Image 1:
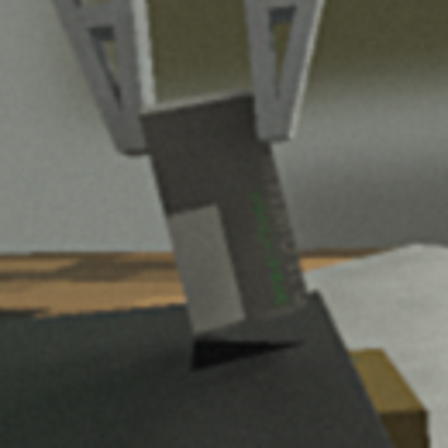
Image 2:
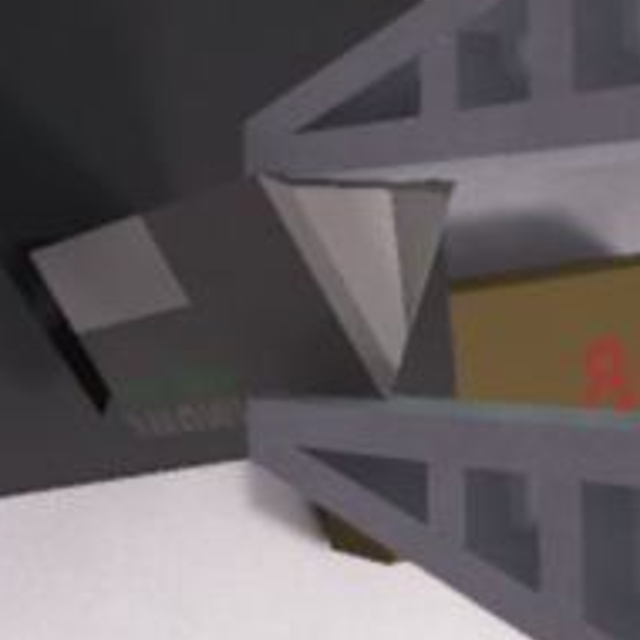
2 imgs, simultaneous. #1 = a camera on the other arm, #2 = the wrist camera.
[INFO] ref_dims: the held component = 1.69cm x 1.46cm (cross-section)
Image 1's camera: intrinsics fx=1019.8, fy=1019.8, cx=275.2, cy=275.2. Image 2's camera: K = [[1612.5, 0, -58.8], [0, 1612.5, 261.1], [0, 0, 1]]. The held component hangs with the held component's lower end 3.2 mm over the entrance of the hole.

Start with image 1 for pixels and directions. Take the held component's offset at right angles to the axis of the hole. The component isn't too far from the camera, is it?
Yes, it is.
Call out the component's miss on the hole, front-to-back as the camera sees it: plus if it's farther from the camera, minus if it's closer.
+0.8 mm
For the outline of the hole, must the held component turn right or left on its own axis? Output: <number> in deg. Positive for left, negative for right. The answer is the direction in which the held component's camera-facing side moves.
-5
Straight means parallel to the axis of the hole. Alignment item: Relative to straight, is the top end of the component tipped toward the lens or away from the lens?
The top end is tipped 8° away from the lens.
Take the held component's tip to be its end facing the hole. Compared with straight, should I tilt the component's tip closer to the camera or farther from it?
Farther from the camera.
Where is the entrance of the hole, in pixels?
(229, 350)
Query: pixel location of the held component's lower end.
(240, 324)
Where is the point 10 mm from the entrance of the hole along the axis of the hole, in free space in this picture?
(222, 277)
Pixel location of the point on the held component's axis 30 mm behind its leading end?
(184, 104)
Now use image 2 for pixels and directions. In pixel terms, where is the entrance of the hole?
(91, 296)
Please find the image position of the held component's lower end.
(119, 316)
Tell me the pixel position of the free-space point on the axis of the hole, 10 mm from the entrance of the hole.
(149, 297)
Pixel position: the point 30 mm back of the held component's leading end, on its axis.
(379, 248)
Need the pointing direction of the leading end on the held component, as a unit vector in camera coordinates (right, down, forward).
[-0.45, 0.17, 0.87]
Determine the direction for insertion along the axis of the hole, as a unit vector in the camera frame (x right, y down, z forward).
[-0.35, 0.01, 0.94]
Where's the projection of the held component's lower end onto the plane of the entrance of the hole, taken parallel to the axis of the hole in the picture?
(101, 315)
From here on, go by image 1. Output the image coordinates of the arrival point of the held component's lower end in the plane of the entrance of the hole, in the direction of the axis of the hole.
(242, 348)
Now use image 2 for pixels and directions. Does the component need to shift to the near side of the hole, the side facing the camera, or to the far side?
near
